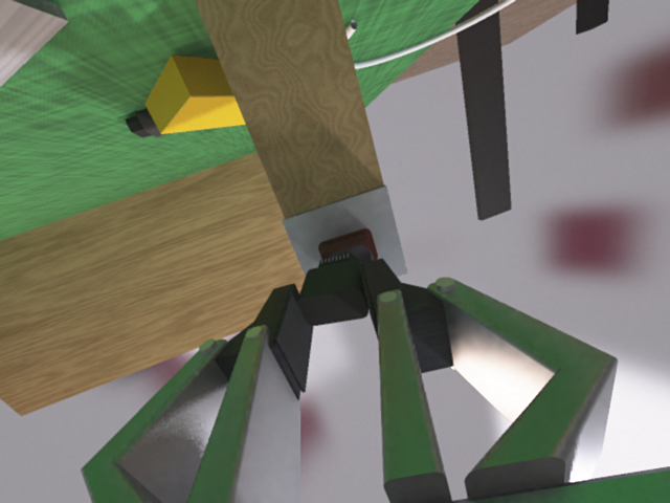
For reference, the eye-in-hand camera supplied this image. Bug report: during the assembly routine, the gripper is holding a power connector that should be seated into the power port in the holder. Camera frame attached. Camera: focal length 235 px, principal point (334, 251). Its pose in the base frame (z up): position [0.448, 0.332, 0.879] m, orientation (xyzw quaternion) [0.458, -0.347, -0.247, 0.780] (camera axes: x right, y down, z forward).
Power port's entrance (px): (349, 260)
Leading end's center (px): (338, 265)
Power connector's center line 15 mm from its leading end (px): (335, 284)
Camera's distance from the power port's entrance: 11.8 cm
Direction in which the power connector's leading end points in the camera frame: [0.09, -0.51, 0.86]
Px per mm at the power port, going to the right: 2.0
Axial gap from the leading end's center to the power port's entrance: 2.2 mm
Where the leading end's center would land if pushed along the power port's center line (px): (338, 263)
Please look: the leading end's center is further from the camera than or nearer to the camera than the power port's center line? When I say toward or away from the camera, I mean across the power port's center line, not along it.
Further
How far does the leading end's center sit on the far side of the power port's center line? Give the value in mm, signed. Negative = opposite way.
1.3
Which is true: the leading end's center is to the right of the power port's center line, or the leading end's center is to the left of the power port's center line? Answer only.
Left
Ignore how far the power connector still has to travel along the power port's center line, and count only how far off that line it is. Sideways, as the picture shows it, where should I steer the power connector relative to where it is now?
Further right
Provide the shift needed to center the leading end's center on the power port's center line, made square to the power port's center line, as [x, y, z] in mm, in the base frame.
[3.9, -4.2, 0.1]
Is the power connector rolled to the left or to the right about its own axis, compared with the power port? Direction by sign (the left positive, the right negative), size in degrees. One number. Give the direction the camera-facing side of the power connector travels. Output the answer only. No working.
-0.8
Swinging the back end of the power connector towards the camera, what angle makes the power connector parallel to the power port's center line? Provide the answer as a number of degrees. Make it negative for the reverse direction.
9.1
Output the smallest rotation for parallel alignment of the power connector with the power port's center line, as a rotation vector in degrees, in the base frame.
[-5, 5, -8]
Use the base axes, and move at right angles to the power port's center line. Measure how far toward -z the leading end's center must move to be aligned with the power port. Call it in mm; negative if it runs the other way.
-0.1
